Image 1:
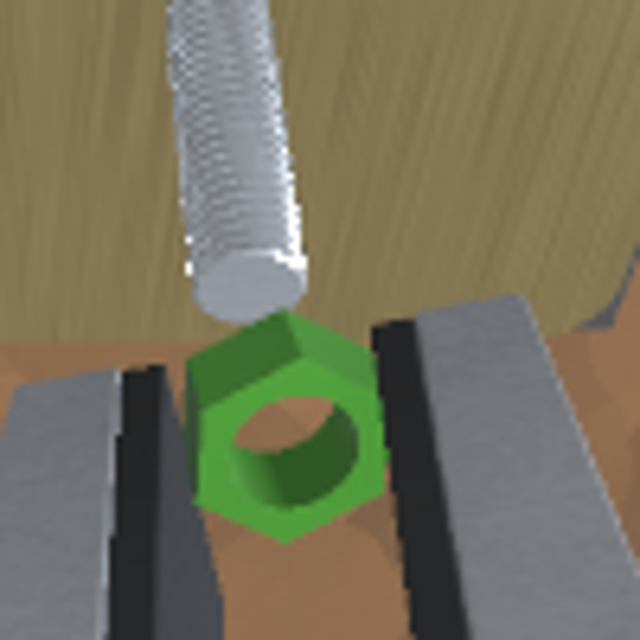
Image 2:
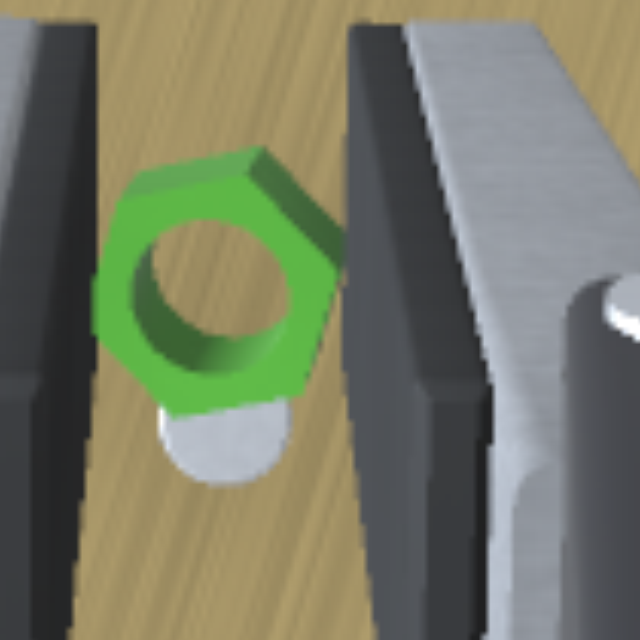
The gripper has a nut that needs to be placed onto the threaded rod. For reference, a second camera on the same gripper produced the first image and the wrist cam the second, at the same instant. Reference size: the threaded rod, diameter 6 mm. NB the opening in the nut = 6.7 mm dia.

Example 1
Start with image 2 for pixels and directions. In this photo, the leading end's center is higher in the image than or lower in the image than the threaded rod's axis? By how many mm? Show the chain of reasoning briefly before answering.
Leading end at (229, 262), threaded rod at (225, 417)
Gap along the axis ≈ 2.0 mm
Pushed straight on, it lands at (228, 264)
Its miss has a component of 153.5 px toward the top of the picture
Scale that way ≈ 23.24 px/mm
Offset = 153.5 / 23.24 = 6.6 mm
So: Higher, 6.6 mm
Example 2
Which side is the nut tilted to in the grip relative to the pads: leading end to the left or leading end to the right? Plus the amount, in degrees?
Right, 9°
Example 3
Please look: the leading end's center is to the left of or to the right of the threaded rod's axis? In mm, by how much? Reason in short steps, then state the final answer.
Leading end at (229, 262), threaded rod at (225, 417)
Gap along the axis ≈ 2.0 mm
Pushed straight on, it lands at (228, 264)
Its miss has a component of 3.8 px to the right
Scale that way ≈ 22.91 px/mm
Offset = 3.8 / 22.91 = 0.2 mm
So: Right, 0.2 mm
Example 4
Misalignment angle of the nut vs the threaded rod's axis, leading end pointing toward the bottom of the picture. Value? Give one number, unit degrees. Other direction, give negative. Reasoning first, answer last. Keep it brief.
Leading end at (229, 262)
10 mm back along its center line: (189, 334)
If it were straight, that would be at (231, 253)
The difference has a component of 81.3 px toward the bottom of the picture
At about 25.49 px/mm, that's 81.3 / 25.49 = 3.2 mm
Its tail end leans asin(3.2 / 10) = 19° that way, so its leading end points toward the top of the picture
So: -19
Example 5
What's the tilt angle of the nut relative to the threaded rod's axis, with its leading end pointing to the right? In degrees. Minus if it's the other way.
+10
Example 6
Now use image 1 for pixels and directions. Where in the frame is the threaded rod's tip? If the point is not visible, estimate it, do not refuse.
(249, 289)
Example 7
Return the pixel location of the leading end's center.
(273, 397)
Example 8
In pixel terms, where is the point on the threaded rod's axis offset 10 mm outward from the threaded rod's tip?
(269, 453)
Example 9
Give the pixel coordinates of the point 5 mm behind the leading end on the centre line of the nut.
(294, 451)
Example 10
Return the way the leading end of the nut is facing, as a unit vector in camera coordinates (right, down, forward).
[-0.22, -0.44, 0.87]
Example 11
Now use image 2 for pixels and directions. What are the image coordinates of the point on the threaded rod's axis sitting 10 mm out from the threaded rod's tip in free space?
(227, 421)
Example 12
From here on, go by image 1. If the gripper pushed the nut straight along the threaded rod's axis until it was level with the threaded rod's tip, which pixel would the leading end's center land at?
(269, 366)
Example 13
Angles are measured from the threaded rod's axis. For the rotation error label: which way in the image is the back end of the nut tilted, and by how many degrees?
Right, 8°
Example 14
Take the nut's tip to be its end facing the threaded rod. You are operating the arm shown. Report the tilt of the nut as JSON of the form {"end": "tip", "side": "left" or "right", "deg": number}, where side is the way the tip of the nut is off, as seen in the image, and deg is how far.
{"end": "tip", "side": "left", "deg": 8}
